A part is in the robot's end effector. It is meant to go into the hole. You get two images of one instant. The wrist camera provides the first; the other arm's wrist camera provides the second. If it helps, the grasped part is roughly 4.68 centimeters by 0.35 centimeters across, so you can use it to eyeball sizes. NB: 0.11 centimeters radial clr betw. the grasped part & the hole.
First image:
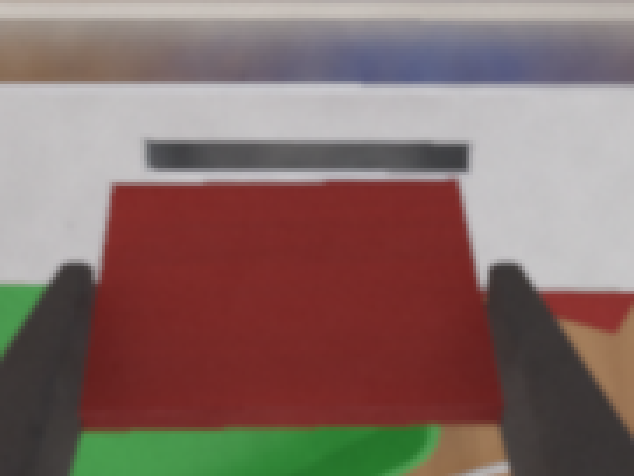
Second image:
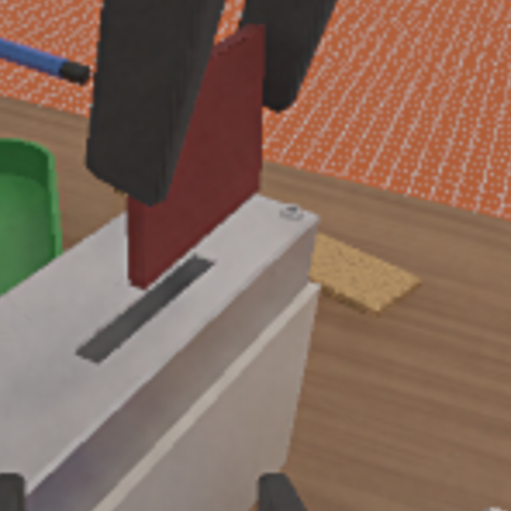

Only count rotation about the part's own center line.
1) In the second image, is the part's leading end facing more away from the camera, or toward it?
away
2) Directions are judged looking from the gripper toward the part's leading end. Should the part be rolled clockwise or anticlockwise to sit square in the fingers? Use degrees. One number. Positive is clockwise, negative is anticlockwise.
0
